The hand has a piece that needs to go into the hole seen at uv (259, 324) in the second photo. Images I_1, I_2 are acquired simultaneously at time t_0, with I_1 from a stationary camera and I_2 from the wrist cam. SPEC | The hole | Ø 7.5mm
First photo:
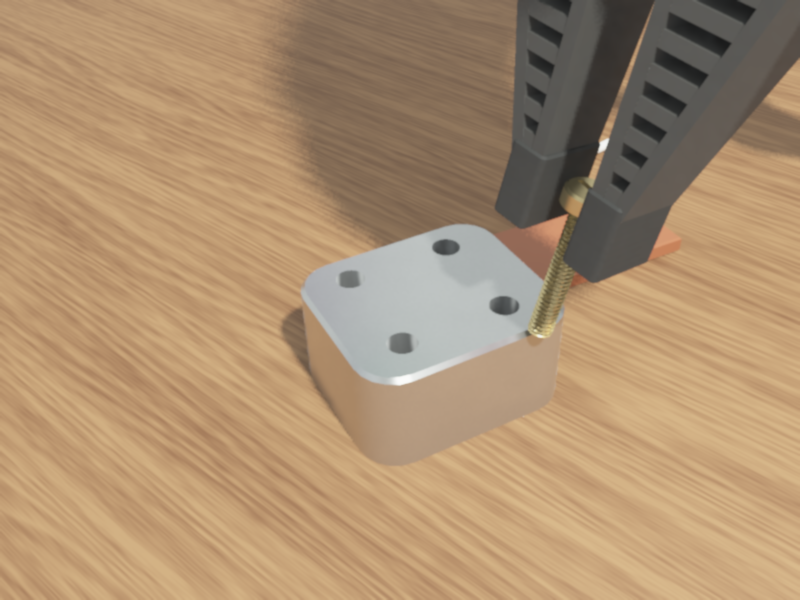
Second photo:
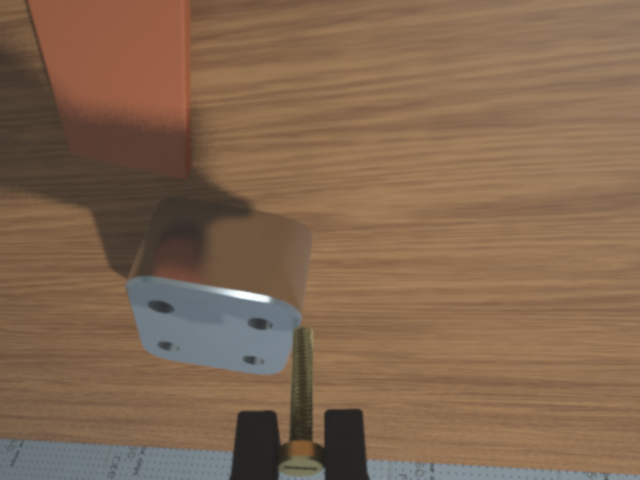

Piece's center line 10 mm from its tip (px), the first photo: (551, 297)
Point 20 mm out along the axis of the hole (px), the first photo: (508, 237)
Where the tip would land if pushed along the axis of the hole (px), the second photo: (303, 329)
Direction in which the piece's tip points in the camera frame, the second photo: [-0.02, -0.70, 0.71]
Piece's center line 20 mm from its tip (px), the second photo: (301, 395)
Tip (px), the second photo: (302, 331)
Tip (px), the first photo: (539, 330)
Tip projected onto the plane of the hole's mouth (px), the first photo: (539, 332)

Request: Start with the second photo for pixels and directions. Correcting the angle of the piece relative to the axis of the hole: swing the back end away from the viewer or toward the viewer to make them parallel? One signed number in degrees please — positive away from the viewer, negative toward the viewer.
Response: 11
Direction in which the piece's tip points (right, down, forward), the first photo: [-0.18, 0.78, 0.60]
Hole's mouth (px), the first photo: (504, 305)
